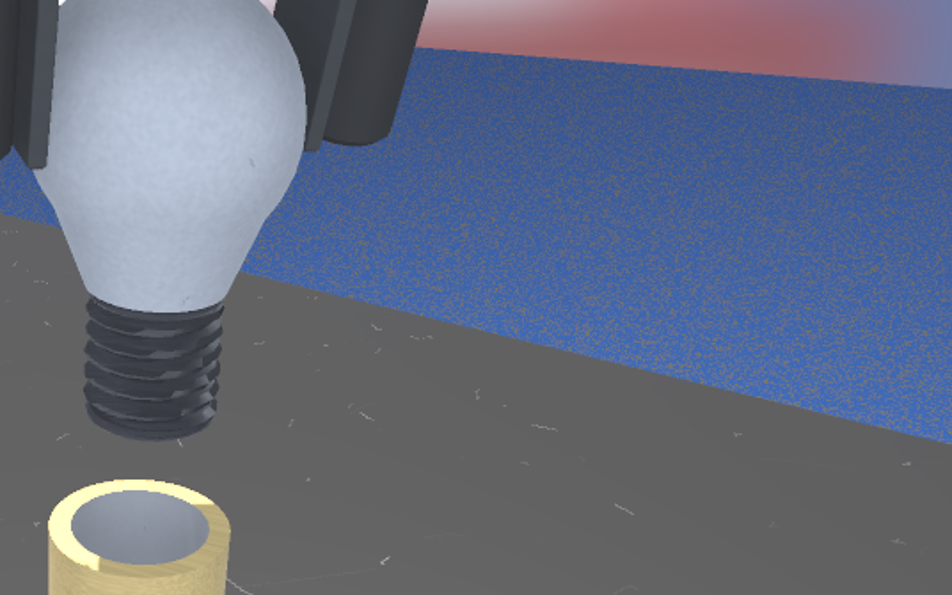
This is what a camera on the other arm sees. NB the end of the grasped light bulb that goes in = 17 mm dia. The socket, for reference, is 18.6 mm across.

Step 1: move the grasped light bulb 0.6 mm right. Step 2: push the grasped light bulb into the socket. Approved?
No. That move goes the wrong way. Shift the grasped light bulb 0.6 mm left. Then guide it straight in.
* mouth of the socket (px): [140, 525]
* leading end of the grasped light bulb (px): [150, 412]
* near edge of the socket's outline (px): [138, 564]
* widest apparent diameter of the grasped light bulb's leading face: 122 px
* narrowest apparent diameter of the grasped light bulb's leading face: 56 px
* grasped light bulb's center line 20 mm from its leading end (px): [157, 260]
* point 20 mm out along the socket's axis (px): [146, 390]
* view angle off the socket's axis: 57°
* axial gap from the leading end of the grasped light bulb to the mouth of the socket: 16.9 mm
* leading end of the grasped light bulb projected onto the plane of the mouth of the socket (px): [144, 524]
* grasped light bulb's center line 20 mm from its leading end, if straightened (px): [157, 260]
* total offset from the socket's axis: 0.6 mm
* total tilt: 0°
